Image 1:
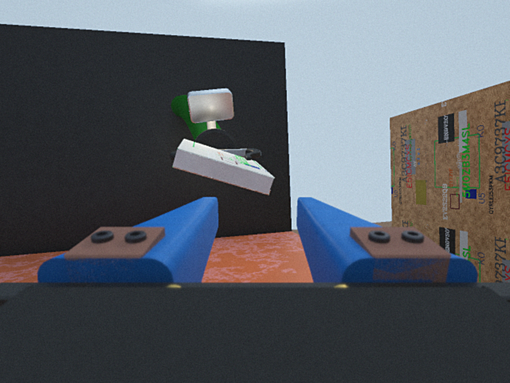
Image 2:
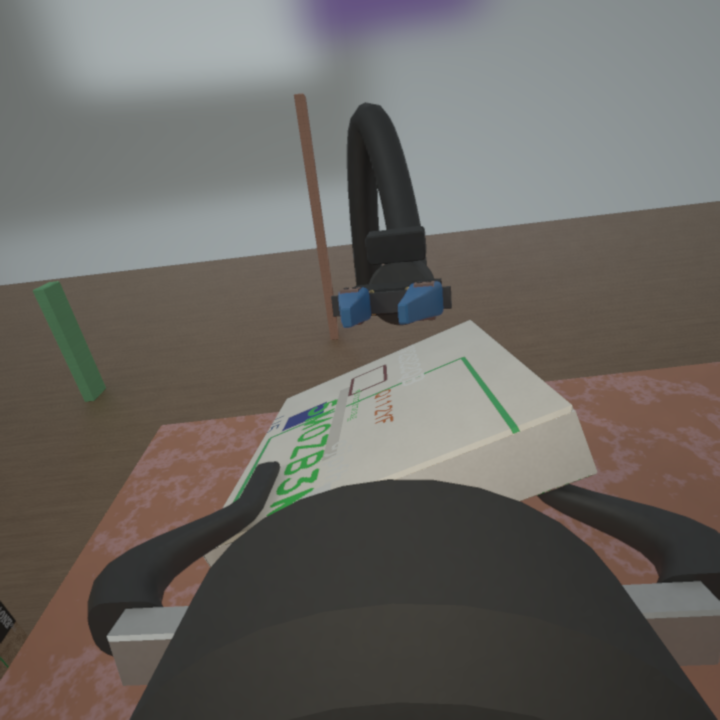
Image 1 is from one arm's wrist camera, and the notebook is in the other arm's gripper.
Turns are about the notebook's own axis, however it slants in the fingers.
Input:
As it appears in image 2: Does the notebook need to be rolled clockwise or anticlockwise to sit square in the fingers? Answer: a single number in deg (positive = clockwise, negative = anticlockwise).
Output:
+19
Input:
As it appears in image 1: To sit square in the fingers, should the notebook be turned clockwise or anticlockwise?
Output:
Anticlockwise
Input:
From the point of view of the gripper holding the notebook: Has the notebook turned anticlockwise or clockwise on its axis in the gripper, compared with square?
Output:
Anticlockwise
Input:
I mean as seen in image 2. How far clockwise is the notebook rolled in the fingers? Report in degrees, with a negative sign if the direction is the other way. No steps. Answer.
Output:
-19
